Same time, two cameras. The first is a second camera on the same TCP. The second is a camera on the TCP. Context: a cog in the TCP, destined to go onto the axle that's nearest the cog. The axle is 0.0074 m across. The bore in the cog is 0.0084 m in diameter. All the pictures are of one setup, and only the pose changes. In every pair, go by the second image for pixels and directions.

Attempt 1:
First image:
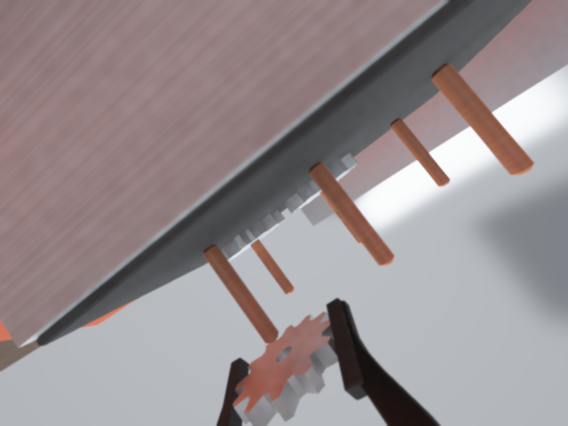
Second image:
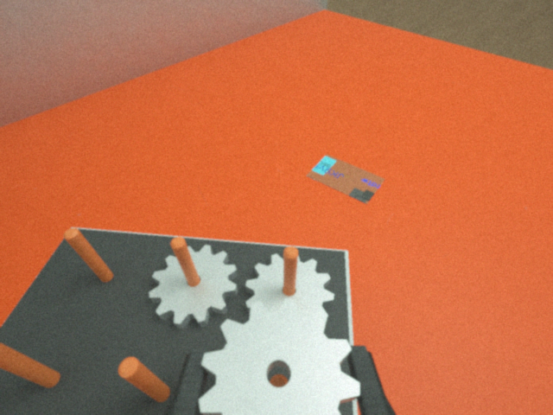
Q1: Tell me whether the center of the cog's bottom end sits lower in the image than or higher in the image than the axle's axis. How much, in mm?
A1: 0.0 mm
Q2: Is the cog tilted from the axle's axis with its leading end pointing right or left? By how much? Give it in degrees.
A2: 0°
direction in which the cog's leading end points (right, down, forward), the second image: [0.01, 0.68, 0.73]
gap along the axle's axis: 7.5 mm

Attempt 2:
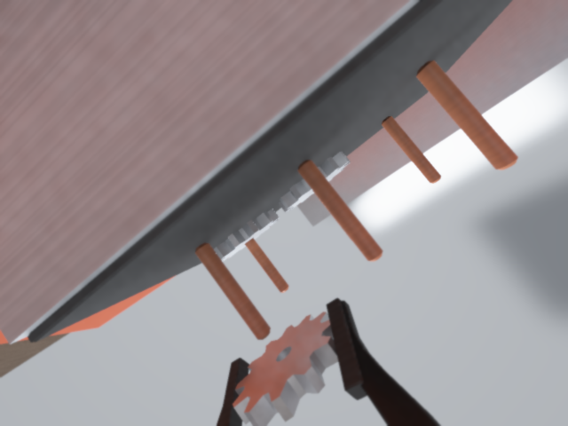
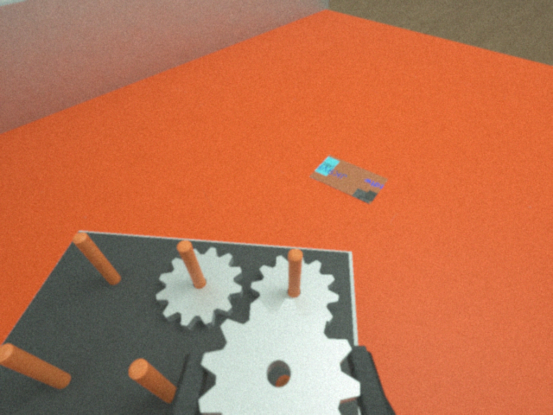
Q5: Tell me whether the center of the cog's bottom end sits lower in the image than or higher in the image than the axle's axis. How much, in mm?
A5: lower, 0.3 mm
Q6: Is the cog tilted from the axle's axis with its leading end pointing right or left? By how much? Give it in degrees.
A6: left, 1°
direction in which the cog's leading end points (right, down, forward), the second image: [0.01, 0.68, 0.73]
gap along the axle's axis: 10.5 mm

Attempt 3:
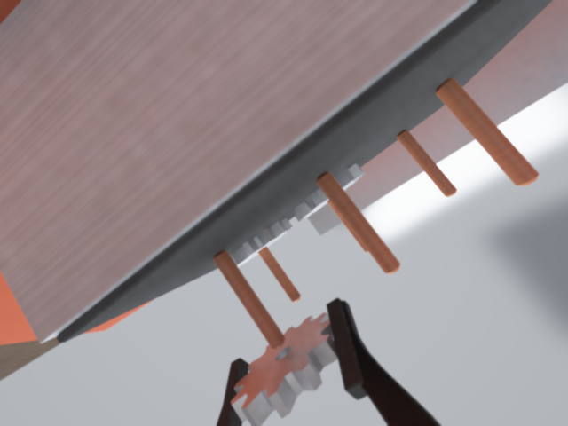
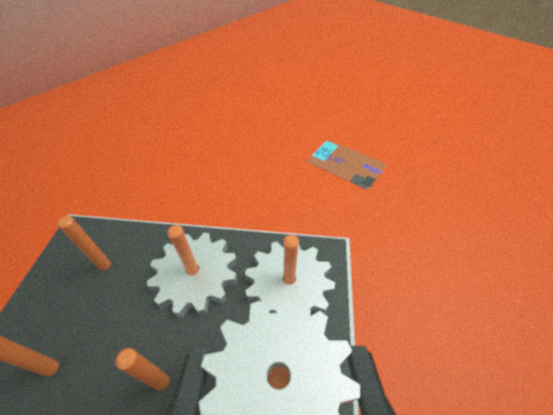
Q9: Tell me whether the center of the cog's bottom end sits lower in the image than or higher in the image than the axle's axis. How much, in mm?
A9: lower, 1.7 mm
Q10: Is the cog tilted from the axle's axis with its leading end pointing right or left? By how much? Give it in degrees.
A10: 0°
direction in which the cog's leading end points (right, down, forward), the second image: [0.01, 0.65, 0.76]
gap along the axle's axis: 2.8 mm
